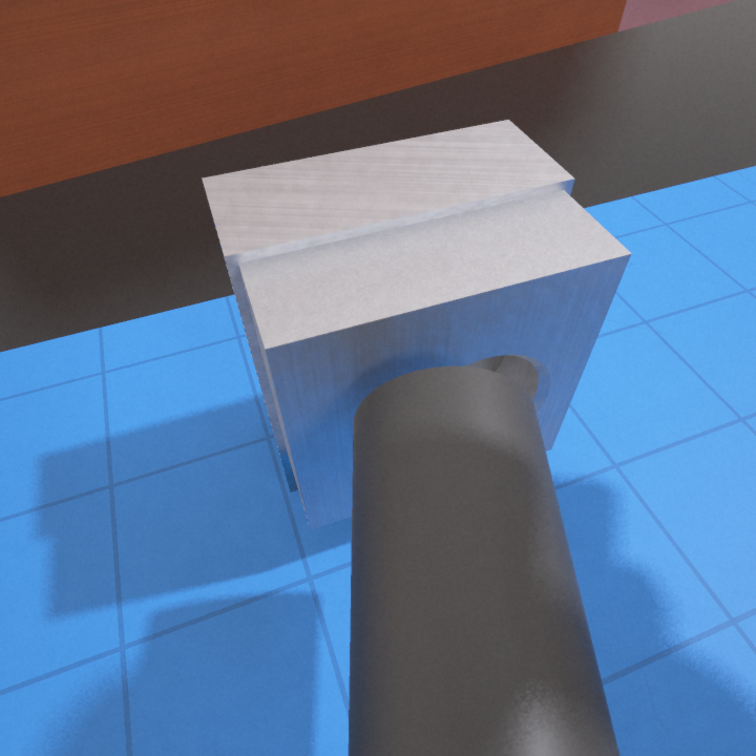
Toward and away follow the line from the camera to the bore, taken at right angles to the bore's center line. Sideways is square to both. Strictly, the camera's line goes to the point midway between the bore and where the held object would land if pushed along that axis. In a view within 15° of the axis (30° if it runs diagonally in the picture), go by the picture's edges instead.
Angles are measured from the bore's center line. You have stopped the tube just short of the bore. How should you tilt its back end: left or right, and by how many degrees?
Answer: Right, 18°
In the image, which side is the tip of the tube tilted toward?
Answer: Right
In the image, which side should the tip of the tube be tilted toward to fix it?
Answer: Left
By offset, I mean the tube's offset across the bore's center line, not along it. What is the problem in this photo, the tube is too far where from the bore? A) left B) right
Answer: A
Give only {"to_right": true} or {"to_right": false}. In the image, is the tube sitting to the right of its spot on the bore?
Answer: {"to_right": false}
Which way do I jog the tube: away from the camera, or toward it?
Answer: away
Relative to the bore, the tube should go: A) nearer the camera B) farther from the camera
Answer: B
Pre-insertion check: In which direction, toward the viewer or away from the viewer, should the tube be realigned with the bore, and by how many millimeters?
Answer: Away from the viewer, 22.0 mm
